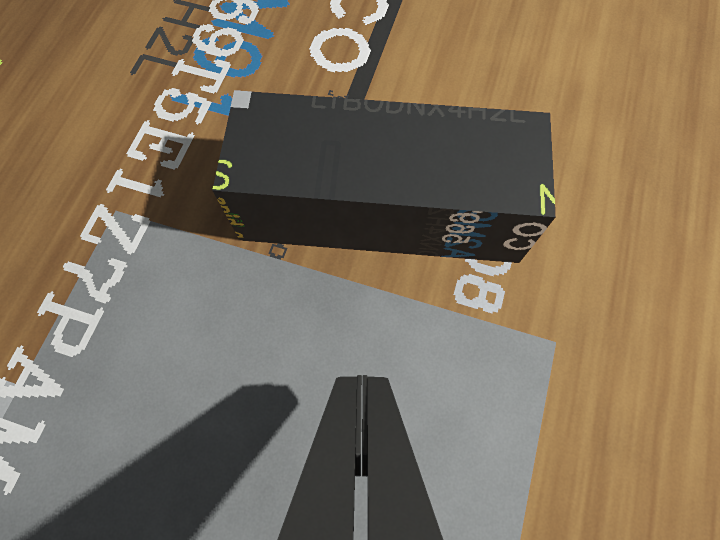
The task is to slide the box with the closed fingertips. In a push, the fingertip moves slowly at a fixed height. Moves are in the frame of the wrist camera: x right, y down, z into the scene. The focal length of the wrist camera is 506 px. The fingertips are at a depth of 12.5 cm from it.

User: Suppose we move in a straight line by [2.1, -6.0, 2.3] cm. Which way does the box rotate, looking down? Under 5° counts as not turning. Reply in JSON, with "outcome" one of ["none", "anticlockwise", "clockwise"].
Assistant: {"outcome": "anticlockwise"}

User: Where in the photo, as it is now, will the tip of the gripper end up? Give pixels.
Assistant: [433, 161]

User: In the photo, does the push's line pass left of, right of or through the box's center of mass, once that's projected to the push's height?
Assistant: Right of it

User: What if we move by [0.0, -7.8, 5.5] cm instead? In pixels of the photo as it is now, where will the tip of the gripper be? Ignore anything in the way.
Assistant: [361, 130]

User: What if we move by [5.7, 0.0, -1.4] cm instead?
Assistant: [623, 399]

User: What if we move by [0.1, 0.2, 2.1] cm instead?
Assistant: [364, 376]

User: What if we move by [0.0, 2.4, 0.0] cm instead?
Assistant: [362, 481]

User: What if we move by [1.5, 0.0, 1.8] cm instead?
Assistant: [416, 370]
